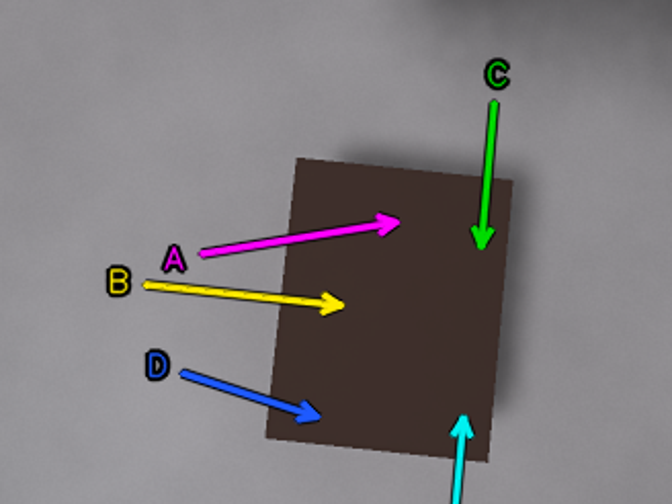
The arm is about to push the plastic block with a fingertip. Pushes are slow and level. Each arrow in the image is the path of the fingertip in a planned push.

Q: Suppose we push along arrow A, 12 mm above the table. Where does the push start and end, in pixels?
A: From [202, 253] to [396, 222]

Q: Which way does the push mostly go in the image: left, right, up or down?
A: right

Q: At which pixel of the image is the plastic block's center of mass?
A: [385, 309]

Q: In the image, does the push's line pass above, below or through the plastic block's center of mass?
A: Above it

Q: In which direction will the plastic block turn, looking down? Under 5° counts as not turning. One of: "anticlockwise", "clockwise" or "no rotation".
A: clockwise
